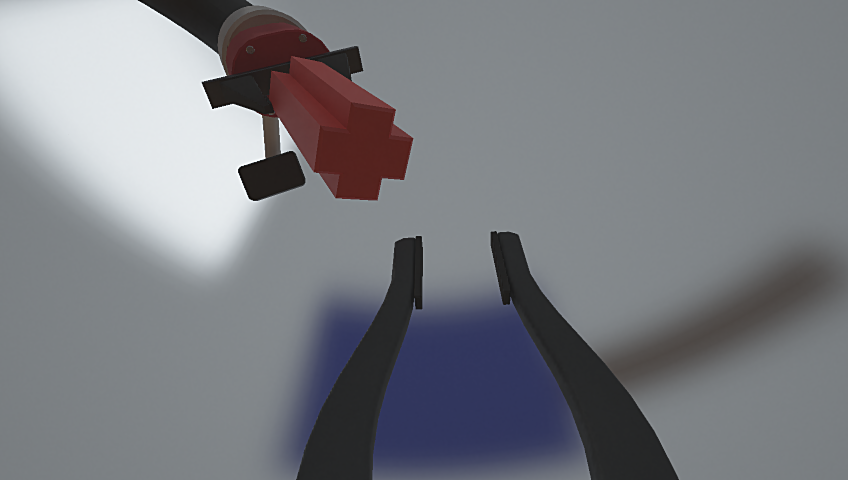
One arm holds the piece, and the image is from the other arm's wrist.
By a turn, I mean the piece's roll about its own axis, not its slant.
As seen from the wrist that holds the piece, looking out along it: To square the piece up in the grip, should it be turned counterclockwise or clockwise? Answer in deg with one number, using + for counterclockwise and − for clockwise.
-23
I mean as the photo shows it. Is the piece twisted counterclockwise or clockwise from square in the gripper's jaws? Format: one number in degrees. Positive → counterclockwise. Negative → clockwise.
-23
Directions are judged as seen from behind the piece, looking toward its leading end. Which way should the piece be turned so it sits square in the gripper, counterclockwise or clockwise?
clockwise
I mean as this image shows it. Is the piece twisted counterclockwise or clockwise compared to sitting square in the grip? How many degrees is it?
23 degrees clockwise
